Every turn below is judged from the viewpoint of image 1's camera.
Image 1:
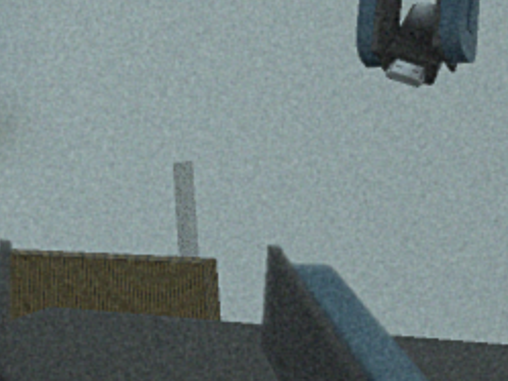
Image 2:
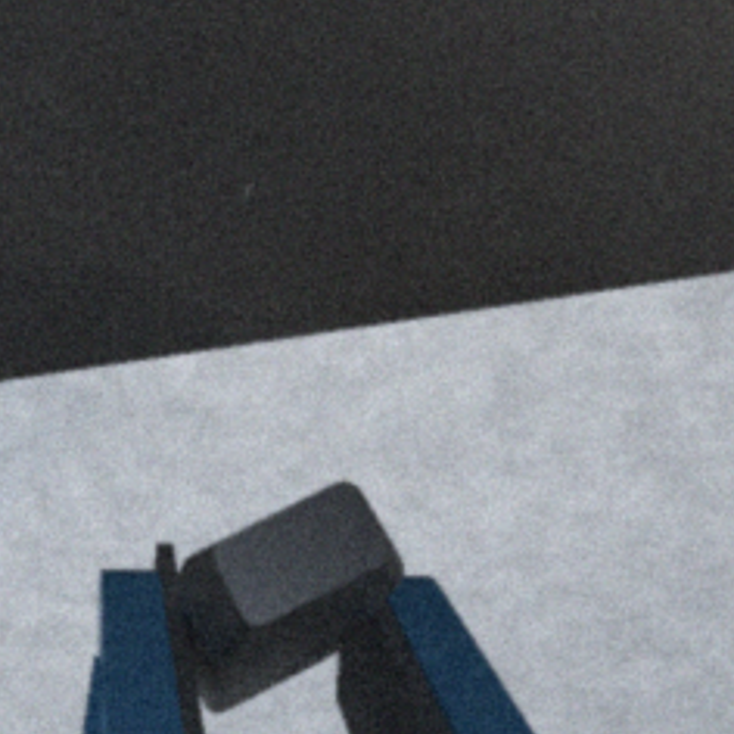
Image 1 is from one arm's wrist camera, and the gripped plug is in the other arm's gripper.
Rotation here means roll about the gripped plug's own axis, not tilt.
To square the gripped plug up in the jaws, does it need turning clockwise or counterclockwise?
counterclockwise

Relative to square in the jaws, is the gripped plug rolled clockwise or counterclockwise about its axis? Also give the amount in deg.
clockwise, 26°
